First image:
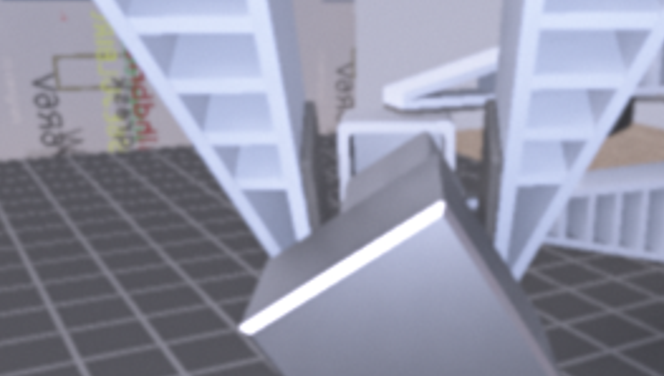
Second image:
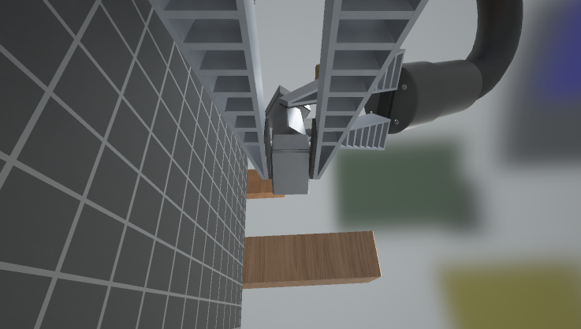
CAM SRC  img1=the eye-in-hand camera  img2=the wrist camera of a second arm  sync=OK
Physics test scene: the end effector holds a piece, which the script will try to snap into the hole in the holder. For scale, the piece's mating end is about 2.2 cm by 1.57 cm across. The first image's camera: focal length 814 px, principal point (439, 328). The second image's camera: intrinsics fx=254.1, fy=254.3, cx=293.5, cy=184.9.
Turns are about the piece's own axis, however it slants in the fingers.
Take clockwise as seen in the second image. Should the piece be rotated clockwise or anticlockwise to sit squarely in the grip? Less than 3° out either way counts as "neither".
anticlockwise

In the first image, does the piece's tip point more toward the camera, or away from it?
away

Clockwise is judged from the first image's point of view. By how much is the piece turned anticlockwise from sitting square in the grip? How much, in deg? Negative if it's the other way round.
32
